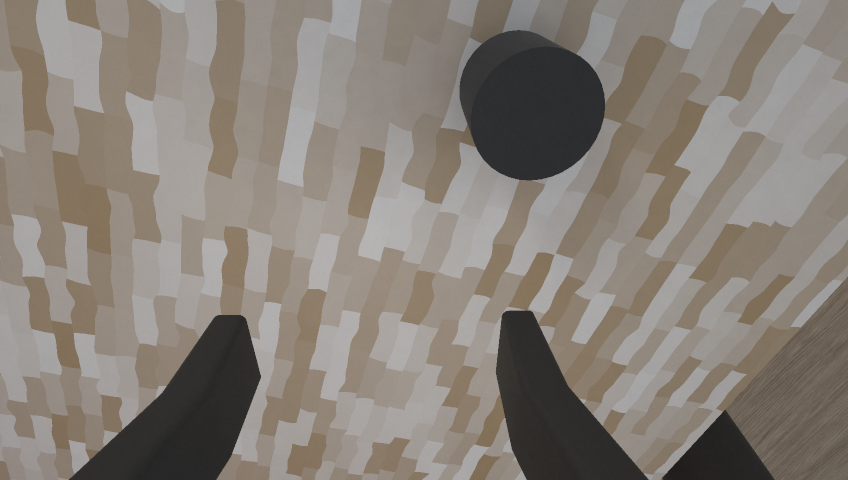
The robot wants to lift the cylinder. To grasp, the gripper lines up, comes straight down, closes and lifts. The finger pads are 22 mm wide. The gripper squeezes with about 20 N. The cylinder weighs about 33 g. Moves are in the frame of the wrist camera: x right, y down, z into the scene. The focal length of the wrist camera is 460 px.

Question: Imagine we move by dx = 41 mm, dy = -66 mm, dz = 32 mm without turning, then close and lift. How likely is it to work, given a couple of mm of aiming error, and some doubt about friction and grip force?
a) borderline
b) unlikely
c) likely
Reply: c
